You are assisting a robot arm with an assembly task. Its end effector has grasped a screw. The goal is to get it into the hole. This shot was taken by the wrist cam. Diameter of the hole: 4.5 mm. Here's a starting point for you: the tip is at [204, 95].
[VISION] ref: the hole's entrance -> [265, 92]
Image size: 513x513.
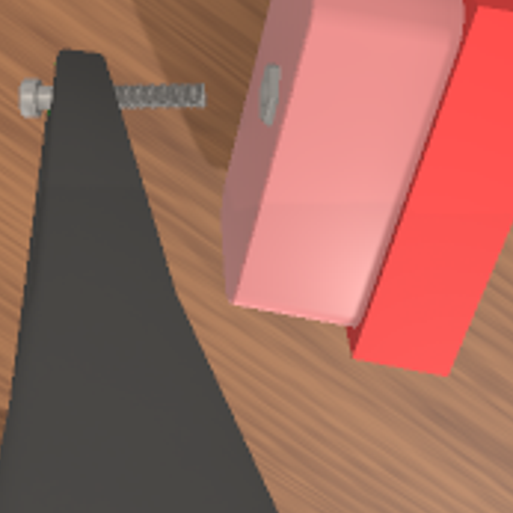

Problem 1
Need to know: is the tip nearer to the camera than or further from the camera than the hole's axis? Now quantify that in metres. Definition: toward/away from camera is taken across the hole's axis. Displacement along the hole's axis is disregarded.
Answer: Unclear from this view: probably between 0.010 m nearer and 0.000 m. I'd look again from closer, or from another side.

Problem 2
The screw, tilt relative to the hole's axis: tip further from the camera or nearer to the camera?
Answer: nearer

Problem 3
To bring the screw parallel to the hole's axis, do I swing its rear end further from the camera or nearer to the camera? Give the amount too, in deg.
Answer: 13.7° nearer
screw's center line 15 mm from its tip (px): [111, 96]
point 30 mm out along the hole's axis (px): [82, 60]
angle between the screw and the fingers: 101.5°
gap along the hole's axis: 0.010 m
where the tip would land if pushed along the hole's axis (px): [267, 106]
